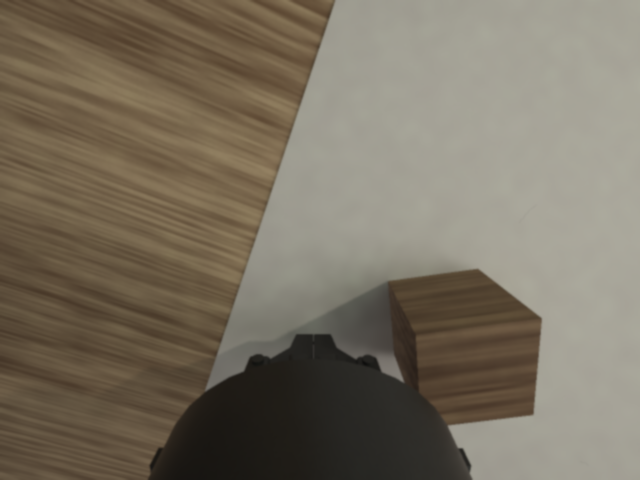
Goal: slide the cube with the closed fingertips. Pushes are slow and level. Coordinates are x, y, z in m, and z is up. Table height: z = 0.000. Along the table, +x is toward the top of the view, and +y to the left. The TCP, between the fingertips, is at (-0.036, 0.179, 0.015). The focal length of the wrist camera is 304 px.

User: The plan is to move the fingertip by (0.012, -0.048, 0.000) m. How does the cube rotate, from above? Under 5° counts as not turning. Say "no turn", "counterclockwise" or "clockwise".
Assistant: clockwise

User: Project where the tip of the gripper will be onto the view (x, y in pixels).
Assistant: (426, 324)

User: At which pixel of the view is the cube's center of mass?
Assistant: (452, 340)
